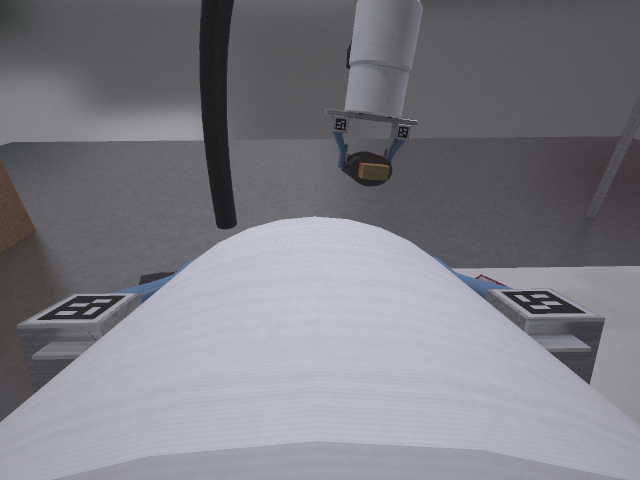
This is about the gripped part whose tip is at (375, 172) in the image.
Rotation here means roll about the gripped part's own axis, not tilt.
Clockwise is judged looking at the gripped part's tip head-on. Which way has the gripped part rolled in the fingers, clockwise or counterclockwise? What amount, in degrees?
0.7° counterclockwise

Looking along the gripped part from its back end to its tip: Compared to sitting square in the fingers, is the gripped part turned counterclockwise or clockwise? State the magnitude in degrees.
0.7° clockwise
